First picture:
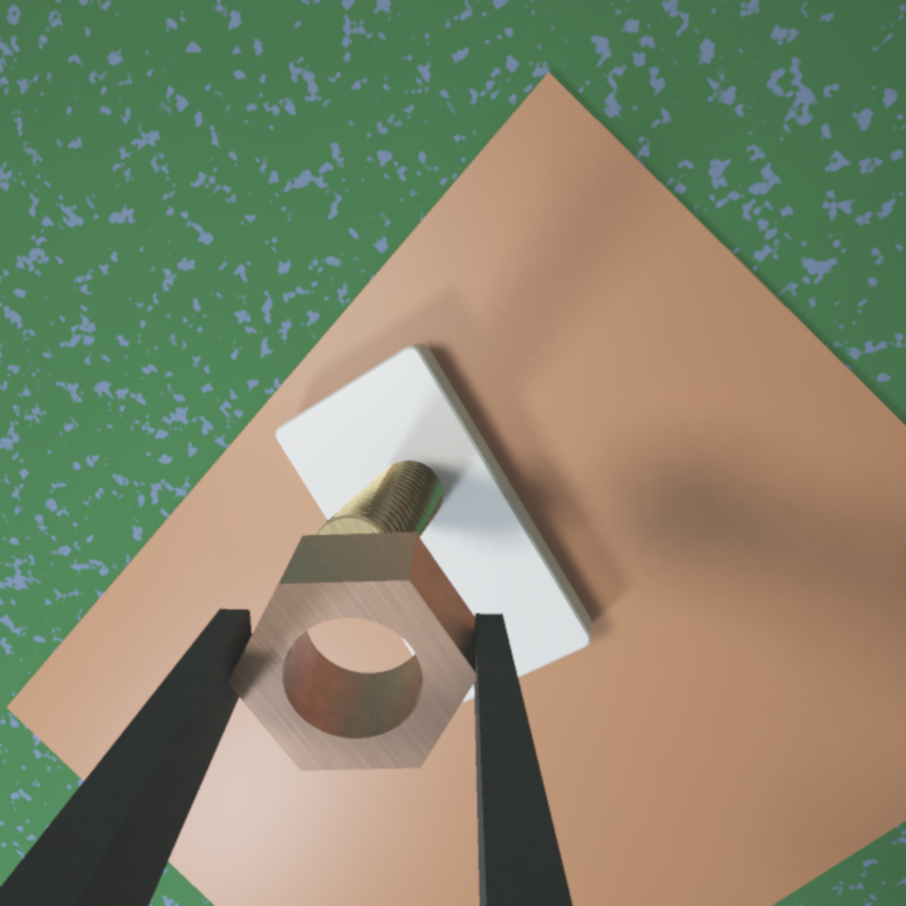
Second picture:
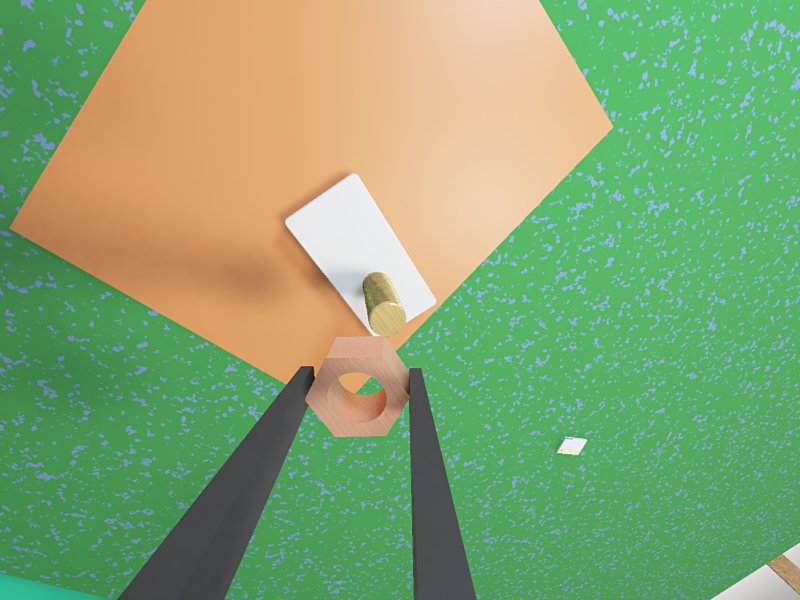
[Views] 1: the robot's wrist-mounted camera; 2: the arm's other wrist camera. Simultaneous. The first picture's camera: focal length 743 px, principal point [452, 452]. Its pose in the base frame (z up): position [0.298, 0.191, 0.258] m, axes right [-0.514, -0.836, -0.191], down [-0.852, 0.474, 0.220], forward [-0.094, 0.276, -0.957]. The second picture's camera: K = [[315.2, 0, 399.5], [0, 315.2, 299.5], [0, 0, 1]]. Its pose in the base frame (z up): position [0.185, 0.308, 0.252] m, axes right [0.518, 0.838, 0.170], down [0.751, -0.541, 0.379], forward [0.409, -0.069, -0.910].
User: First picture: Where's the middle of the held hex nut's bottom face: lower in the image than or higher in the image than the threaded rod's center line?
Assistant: Higher
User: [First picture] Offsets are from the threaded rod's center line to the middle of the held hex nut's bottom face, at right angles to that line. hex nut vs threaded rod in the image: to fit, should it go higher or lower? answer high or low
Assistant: low
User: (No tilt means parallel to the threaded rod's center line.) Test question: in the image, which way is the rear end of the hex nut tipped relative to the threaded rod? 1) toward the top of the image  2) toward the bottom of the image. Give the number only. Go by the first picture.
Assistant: 2
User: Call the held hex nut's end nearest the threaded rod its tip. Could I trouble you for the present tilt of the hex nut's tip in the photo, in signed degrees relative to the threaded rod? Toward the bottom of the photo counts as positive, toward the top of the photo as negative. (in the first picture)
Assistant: -4.8°
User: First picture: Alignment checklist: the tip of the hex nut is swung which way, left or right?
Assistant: left
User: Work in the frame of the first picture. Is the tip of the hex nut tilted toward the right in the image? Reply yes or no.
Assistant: no
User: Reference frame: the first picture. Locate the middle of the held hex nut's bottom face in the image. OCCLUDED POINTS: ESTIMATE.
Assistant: [366, 620]
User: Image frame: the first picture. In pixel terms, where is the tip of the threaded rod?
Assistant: [352, 557]
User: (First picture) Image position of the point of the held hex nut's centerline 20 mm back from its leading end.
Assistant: [352, 678]
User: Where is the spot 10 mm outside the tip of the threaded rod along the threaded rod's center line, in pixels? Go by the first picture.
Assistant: [339, 571]
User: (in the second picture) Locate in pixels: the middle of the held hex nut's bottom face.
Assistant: [363, 373]
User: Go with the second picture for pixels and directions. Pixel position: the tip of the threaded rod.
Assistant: [388, 320]
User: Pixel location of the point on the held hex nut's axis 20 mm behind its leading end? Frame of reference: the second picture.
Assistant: [357, 398]
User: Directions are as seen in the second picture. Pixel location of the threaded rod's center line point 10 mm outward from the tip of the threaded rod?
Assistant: [390, 328]
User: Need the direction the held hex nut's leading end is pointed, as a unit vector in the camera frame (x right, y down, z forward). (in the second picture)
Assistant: [0.01, -0.31, 0.95]
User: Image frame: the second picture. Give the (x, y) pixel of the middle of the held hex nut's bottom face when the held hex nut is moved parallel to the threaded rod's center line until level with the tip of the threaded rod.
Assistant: [358, 329]
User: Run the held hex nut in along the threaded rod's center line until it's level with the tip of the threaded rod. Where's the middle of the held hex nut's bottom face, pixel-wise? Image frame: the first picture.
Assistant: [418, 545]
